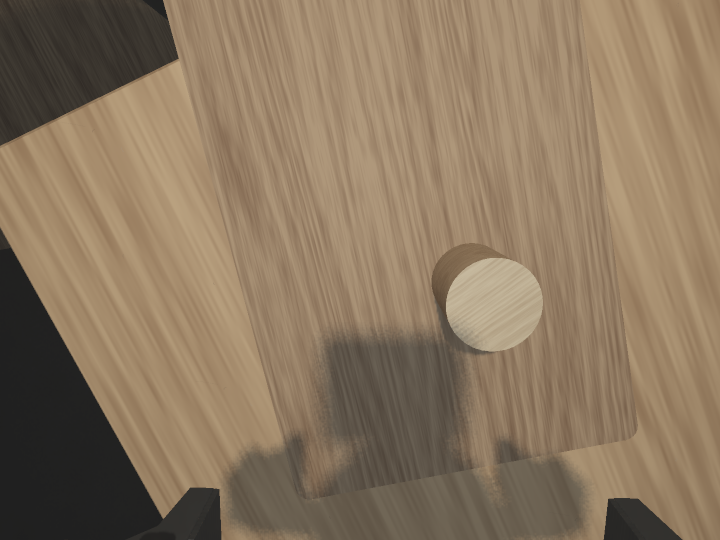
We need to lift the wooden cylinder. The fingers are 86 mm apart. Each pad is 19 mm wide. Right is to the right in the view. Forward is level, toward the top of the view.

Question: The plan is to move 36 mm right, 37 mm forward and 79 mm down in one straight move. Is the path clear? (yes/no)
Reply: yes

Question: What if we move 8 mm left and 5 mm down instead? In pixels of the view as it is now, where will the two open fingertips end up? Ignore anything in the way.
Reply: [194, 509] and [557, 519]

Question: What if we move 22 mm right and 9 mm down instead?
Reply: [323, 502] and [678, 511]
